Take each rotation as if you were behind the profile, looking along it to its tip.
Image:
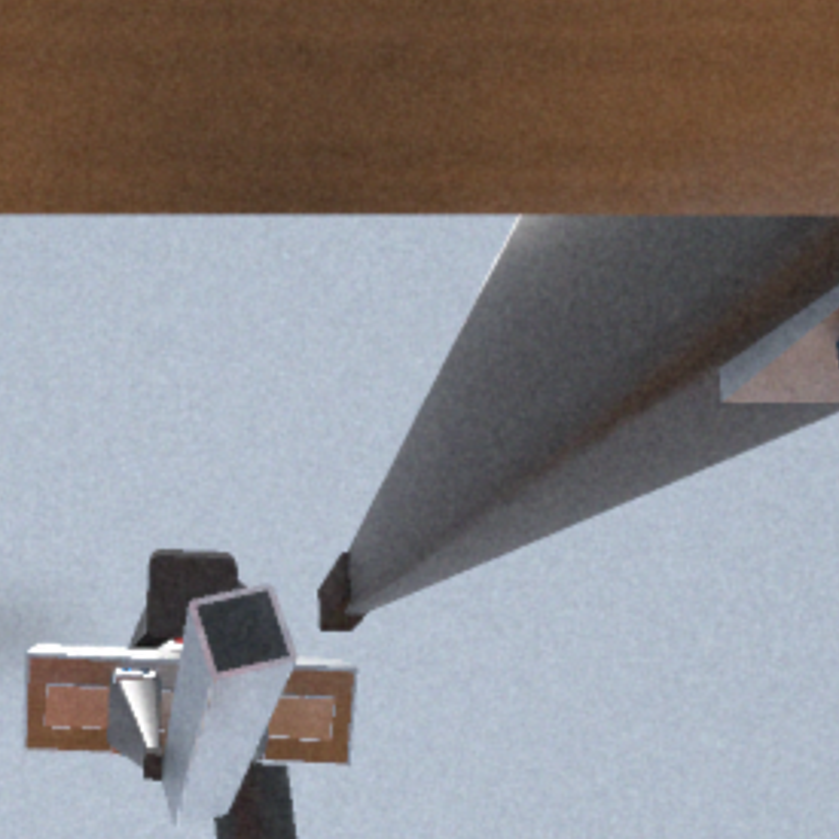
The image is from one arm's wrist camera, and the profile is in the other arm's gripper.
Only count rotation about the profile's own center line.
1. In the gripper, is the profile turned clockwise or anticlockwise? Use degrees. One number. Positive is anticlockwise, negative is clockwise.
-17
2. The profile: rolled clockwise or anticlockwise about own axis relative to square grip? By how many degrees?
Clockwise, 17°
